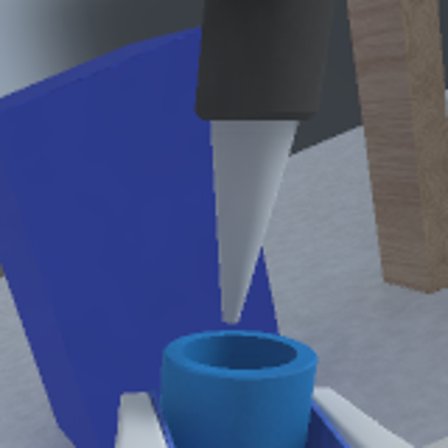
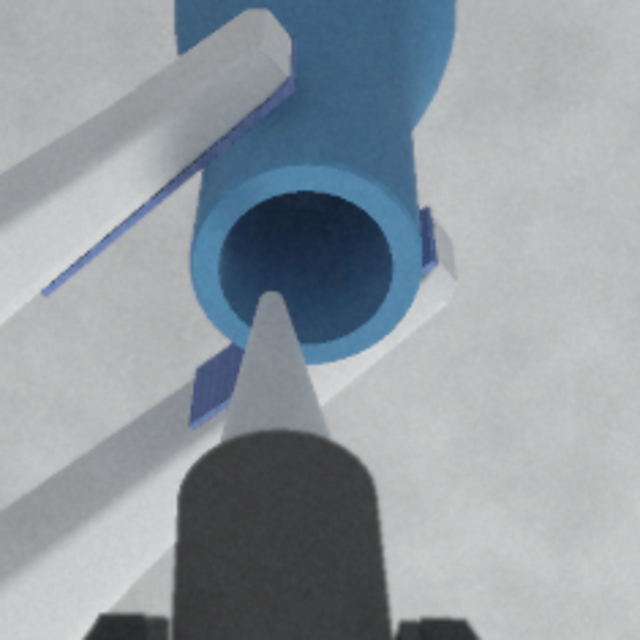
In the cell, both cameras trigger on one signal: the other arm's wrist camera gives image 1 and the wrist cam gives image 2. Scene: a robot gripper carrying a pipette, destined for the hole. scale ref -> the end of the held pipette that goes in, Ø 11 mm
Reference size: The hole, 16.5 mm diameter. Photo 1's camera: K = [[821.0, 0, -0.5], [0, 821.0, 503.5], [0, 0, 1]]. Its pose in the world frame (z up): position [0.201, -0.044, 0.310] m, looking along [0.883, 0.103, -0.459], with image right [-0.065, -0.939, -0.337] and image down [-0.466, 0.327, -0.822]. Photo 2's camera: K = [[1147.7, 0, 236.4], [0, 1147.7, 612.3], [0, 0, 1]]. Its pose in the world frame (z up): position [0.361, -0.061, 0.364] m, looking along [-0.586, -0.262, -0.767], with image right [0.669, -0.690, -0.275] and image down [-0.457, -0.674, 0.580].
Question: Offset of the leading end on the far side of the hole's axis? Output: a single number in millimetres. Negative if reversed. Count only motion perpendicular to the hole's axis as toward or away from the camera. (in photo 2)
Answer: -0.1

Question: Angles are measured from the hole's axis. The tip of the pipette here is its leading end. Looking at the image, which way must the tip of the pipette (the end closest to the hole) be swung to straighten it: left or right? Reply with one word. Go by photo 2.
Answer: right

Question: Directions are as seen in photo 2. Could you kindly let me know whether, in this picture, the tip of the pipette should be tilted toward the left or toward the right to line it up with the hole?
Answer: The tip should be tilted toward the right.

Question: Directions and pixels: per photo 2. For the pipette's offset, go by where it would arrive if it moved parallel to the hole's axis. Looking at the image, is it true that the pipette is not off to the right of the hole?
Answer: Yes

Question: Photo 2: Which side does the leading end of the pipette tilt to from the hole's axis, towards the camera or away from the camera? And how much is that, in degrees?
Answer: towards, 0.2°

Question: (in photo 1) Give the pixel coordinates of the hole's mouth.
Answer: (238, 351)

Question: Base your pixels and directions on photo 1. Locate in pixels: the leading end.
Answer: (230, 321)

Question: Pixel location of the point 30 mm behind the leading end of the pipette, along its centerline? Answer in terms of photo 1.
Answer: (258, 85)

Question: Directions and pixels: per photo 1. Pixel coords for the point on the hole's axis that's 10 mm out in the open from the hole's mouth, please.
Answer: (245, 283)

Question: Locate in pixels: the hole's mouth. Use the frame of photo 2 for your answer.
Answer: (305, 272)

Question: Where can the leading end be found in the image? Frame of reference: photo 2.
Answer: (271, 301)

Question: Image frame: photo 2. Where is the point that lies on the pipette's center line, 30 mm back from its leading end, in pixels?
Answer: (278, 534)

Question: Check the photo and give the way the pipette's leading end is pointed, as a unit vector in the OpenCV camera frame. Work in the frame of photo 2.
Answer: [0.00, -0.76, 0.65]

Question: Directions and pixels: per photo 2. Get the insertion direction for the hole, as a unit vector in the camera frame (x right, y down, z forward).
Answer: [0.06, -0.75, 0.66]

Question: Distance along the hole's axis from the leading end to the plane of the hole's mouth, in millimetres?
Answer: 5.2 mm

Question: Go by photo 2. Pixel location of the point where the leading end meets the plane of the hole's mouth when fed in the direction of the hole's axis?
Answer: (273, 270)

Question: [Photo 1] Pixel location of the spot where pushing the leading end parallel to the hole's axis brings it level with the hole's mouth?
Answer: (227, 356)
